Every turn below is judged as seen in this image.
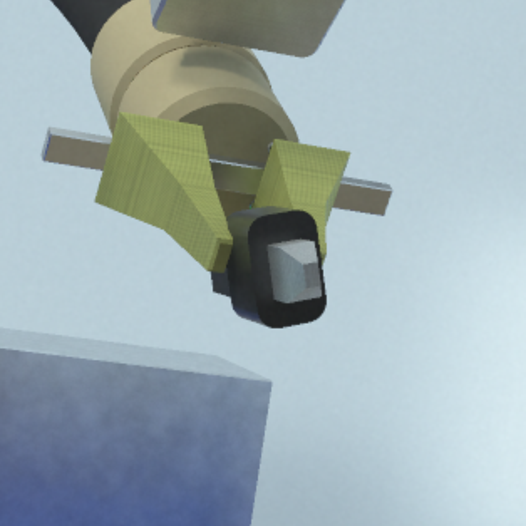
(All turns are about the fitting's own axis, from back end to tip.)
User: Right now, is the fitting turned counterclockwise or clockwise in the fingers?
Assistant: counterclockwise
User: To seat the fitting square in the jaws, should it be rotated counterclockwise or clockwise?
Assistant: clockwise
